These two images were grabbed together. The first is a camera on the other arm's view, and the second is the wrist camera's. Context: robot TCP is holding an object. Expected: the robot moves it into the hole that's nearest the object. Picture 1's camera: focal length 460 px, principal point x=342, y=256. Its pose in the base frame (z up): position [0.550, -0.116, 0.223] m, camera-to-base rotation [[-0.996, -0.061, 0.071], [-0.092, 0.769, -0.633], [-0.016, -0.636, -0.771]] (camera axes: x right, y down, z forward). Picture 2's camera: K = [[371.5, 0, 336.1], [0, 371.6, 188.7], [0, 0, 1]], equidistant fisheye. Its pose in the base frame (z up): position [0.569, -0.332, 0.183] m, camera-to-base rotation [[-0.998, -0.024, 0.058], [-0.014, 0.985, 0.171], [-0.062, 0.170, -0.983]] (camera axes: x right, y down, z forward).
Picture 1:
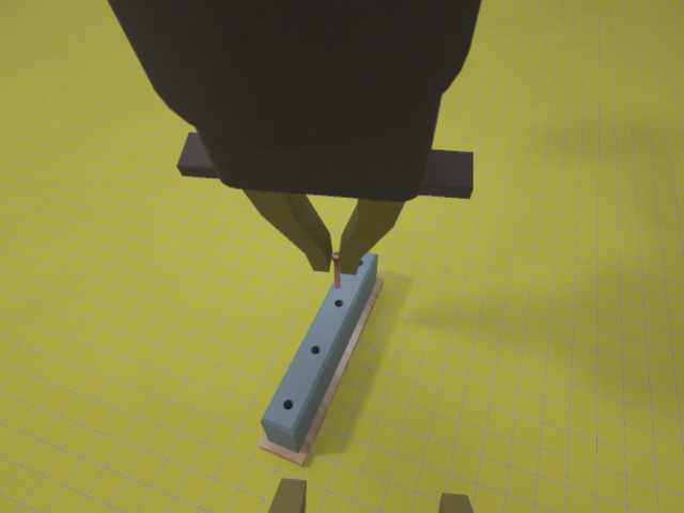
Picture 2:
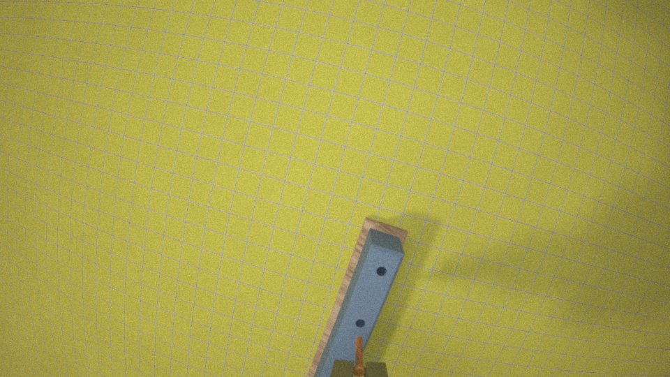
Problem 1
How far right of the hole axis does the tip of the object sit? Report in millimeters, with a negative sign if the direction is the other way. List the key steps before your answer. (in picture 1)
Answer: Tip at x=337, y=286, hole at x=338, y=303
Gap along the axis ≈ 13.9 mm
Pushed straight in, it lands at x=338, y=302
Its miss has a component of 0.6 px left
Scale that way ≈ 2.0 px/mm
Offset = 0.6 / 2.0 = 0.3 mm
Final answer: -0.3
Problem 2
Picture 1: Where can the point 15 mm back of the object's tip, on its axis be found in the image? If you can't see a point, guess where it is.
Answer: x=337, y=267
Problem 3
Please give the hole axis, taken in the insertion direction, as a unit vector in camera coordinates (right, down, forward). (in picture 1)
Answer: [0.02, 0.64, 0.77]
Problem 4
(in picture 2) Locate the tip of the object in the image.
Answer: x=359, y=338
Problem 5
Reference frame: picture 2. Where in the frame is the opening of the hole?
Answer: x=360, y=323
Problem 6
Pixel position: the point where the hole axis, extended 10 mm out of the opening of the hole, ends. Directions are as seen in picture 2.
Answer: x=360, y=334
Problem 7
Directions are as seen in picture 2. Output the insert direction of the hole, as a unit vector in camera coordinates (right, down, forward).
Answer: [0.06, -0.17, 0.98]
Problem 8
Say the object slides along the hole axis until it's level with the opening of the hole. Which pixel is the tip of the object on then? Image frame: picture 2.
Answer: x=359, y=322
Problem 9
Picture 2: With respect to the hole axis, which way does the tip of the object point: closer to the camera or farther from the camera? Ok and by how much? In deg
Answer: 0°
